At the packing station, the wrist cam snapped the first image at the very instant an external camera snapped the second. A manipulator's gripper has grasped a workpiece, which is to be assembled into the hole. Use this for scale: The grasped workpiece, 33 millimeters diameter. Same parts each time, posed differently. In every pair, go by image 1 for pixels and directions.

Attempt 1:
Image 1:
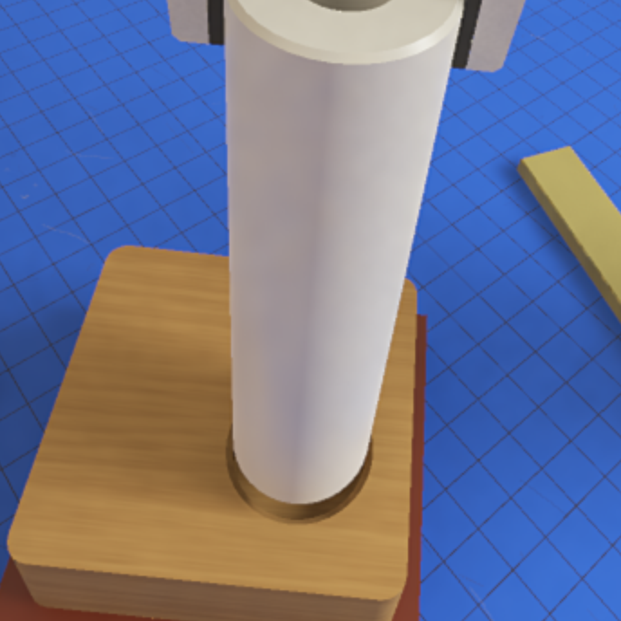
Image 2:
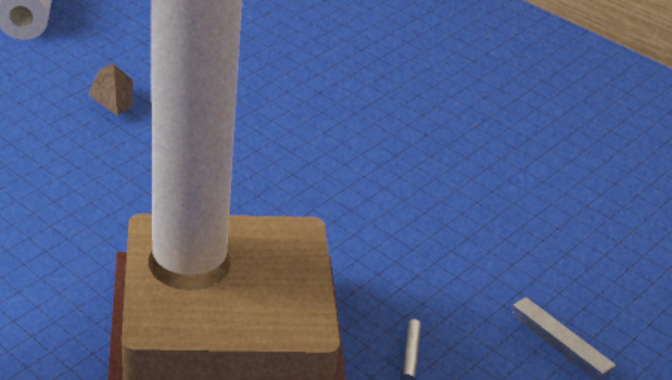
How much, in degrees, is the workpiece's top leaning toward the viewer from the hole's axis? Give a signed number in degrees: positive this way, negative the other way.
0.0
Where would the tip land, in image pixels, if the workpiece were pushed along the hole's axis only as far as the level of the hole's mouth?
(300, 446)

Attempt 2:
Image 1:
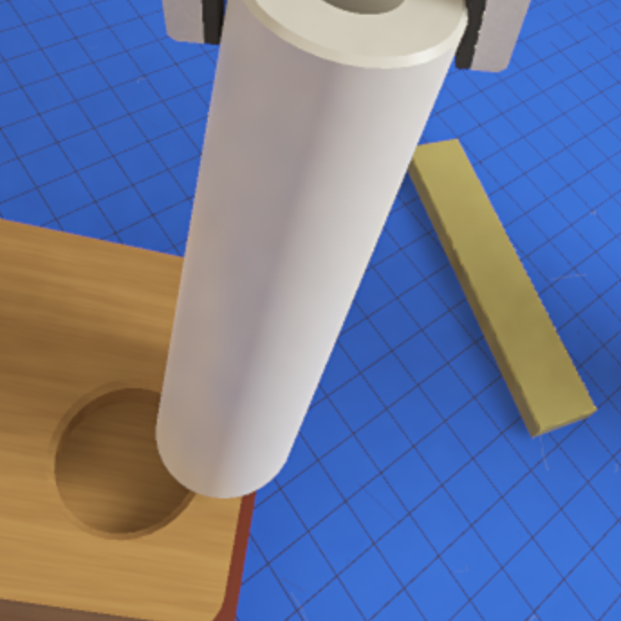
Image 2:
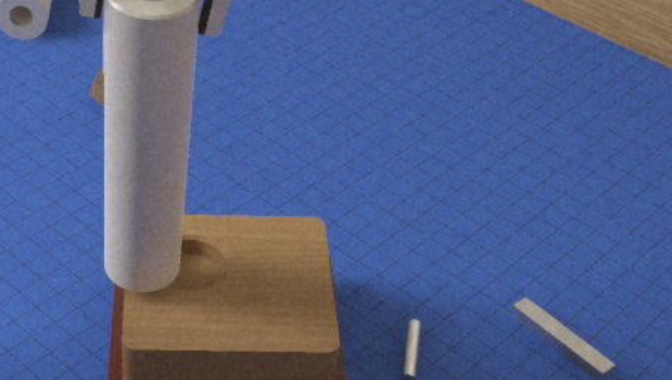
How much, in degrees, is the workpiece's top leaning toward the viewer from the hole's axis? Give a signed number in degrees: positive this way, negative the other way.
-4.8
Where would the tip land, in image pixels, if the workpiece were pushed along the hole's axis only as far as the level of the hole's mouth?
(222, 435)

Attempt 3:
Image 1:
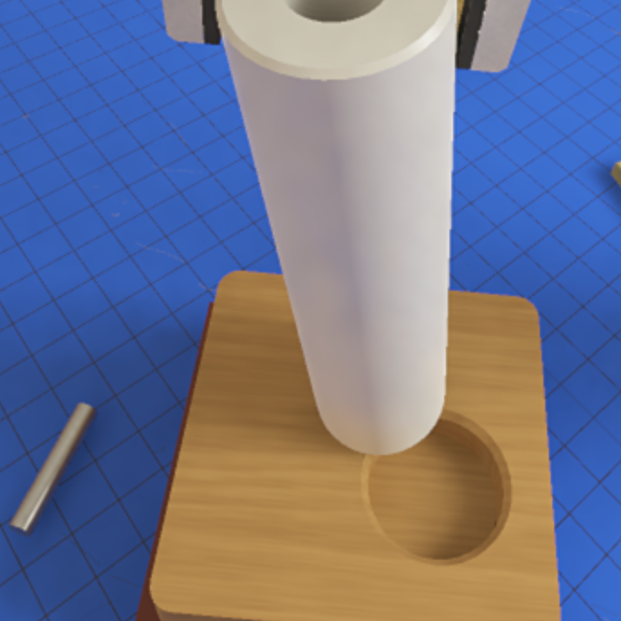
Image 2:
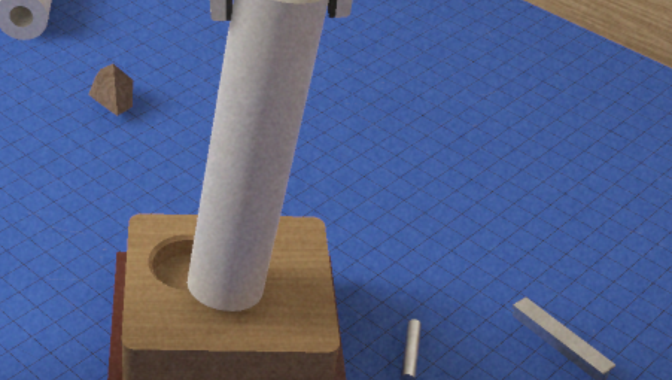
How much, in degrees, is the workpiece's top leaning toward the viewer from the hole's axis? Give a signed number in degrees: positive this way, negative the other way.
5.5
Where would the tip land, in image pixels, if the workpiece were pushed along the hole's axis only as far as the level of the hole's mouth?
(378, 396)

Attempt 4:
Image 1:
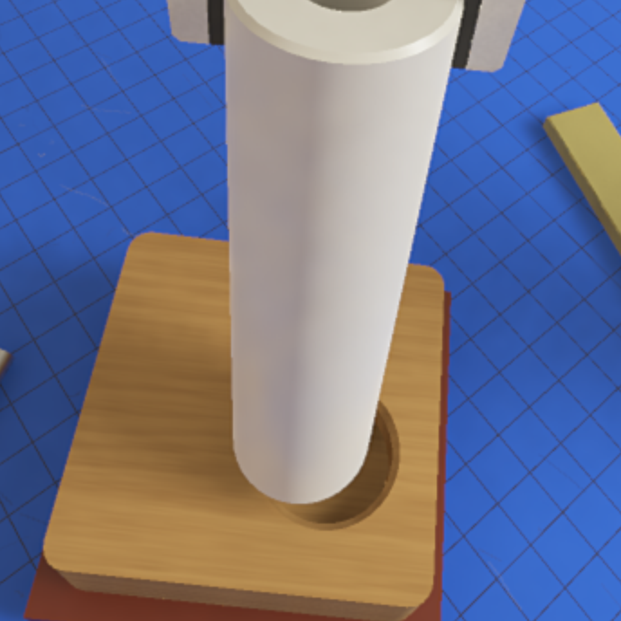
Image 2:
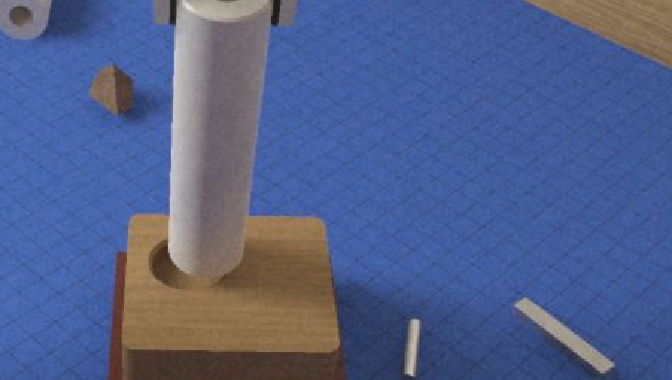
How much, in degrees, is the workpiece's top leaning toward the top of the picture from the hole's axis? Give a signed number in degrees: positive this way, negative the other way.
9.0
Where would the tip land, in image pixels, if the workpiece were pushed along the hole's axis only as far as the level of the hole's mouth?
(300, 443)
